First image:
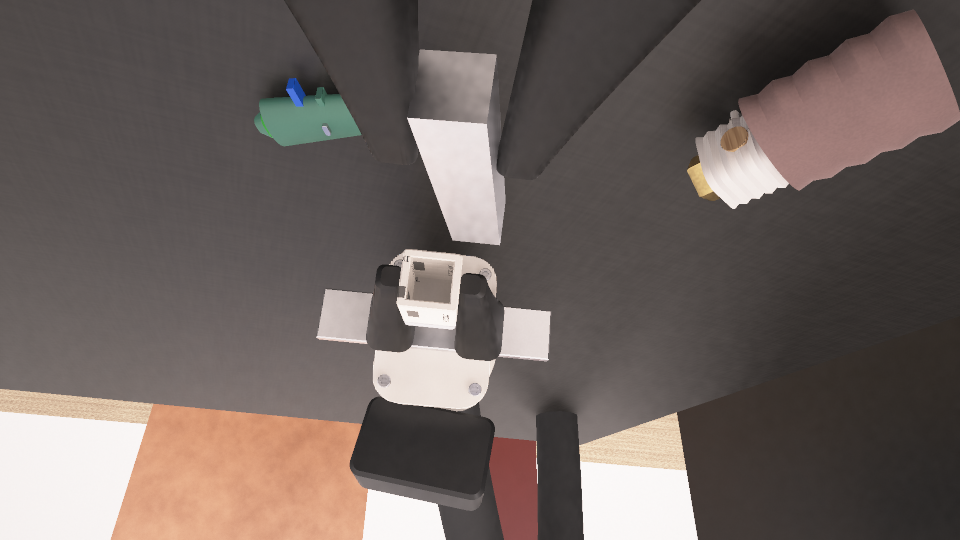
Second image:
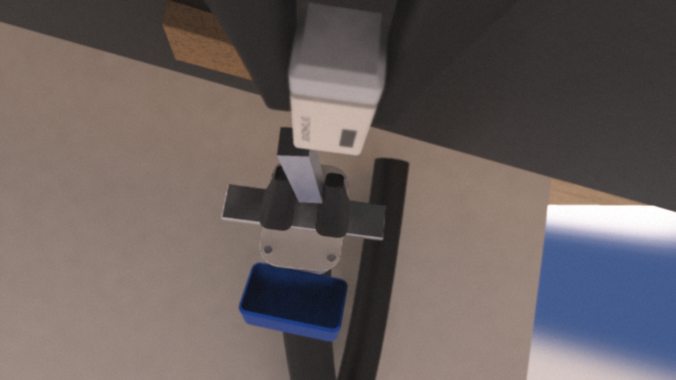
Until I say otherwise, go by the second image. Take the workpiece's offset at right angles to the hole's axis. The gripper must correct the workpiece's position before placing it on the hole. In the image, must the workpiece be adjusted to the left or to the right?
To the right
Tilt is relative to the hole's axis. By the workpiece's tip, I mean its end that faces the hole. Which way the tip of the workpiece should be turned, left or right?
It should be turned to the right.
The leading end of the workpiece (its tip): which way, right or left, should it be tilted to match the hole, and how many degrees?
Right, 7.5°
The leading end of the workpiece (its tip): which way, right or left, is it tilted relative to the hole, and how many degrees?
Left, 7.5°
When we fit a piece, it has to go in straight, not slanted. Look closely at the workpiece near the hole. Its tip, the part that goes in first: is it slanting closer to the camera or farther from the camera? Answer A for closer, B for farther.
B
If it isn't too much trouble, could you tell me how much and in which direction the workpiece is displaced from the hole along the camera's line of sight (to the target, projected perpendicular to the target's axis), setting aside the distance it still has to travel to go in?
8 mm away from the camera
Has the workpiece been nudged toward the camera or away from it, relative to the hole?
Away from it
